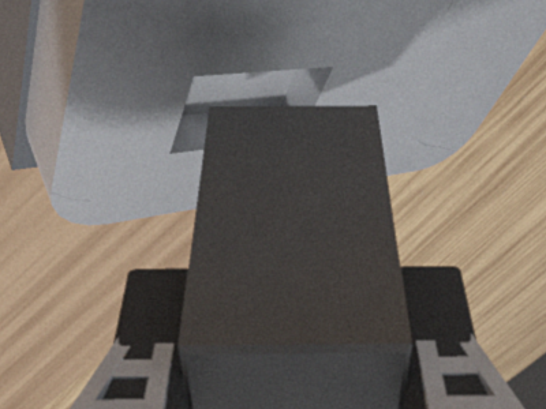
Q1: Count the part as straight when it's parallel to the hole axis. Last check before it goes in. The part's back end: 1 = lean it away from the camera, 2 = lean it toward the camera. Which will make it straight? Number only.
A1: 1
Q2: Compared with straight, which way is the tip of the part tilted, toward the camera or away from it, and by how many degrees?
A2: Away from the camera, 22°
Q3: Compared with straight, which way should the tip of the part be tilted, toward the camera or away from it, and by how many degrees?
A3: Toward the camera, 22°
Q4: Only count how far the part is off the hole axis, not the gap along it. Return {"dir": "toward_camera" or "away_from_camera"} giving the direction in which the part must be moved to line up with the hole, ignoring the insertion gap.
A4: {"dir": "away_from_camera"}
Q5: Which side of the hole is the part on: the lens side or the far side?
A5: the lens side
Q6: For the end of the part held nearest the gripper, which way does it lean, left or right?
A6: left
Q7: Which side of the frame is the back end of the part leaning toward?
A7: Left
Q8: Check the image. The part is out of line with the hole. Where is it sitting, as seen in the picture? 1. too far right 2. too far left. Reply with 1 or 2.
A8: 1
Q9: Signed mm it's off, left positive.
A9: -2.6 mm
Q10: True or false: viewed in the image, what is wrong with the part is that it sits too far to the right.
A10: True
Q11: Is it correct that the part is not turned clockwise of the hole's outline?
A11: Yes
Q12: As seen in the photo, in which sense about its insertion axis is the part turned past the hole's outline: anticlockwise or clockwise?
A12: anticlockwise
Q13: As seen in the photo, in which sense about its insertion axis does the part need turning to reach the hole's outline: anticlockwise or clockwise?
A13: clockwise
